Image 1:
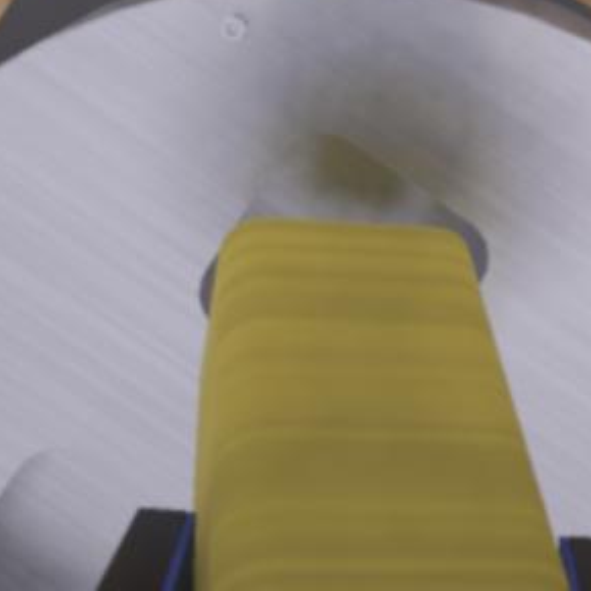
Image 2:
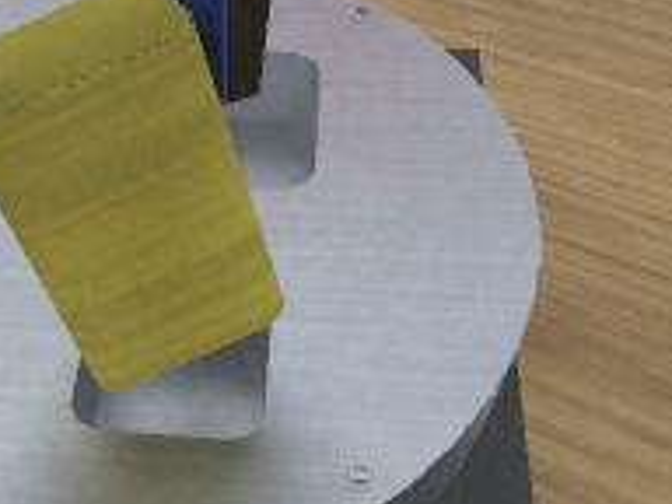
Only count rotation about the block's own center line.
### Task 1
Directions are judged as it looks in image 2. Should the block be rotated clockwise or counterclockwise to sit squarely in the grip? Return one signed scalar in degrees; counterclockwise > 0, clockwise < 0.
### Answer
9

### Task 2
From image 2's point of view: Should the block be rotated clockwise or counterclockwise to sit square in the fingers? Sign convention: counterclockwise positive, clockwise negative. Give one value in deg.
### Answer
9

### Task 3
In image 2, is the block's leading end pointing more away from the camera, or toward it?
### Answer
Away
